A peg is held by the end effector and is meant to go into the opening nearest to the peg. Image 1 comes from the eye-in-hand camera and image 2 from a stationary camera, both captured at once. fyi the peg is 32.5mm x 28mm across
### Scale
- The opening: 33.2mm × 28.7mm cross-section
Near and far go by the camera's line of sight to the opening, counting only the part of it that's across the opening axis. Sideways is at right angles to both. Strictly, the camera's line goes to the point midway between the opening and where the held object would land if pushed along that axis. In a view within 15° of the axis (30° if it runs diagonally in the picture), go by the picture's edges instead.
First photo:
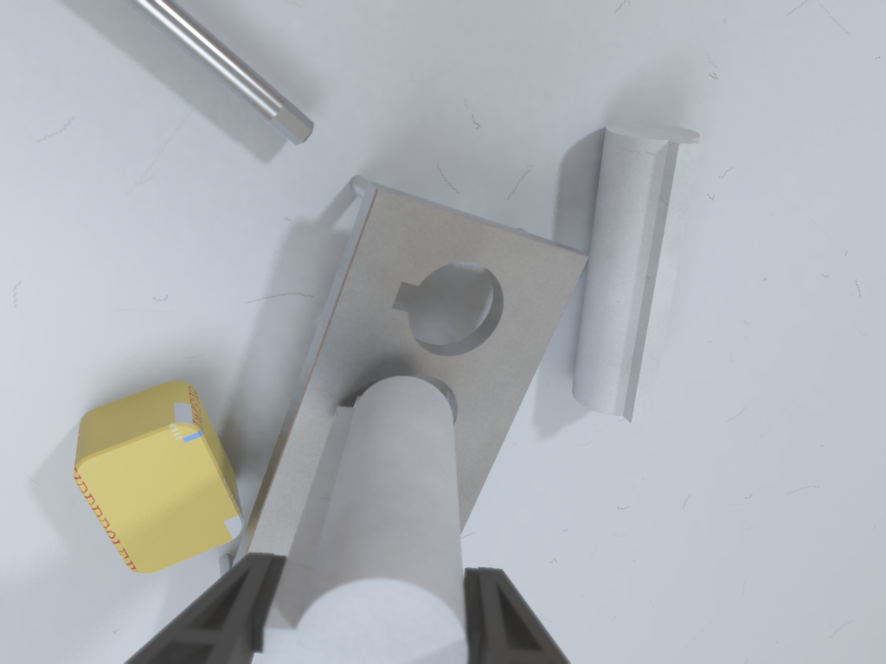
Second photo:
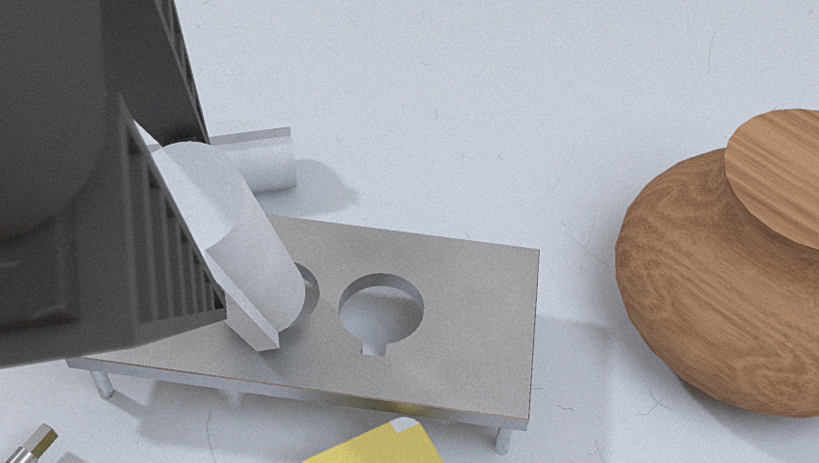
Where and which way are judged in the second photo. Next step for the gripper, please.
Swing the peg's rear end 9° to the right and 20° away from the viewer, pivoting on its tip. Roll it 16° clockwise, as seen from its rear end. Move the peg 4.7 mm to the right and 5.7 mm away from the viewer. Then push it straight in.
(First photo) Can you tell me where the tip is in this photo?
(403, 423)
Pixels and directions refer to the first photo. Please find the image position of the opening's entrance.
(412, 418)
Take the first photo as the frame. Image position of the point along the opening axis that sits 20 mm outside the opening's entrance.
(434, 456)
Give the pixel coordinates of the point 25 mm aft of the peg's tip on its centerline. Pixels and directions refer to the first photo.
(399, 463)
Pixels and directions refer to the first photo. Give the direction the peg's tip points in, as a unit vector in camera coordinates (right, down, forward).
[-0.01, -0.28, 0.96]
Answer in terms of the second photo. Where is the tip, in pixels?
(262, 294)
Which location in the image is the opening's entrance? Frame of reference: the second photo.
(276, 293)
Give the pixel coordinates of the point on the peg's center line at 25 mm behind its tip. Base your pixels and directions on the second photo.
(246, 273)
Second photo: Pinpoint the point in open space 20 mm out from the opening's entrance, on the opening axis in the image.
(272, 257)
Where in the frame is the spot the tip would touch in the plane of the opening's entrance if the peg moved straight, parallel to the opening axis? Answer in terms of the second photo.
(264, 309)
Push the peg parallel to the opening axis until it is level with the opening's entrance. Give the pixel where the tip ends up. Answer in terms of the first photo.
(393, 407)
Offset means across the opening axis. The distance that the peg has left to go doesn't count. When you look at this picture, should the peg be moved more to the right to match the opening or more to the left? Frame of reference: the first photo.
right
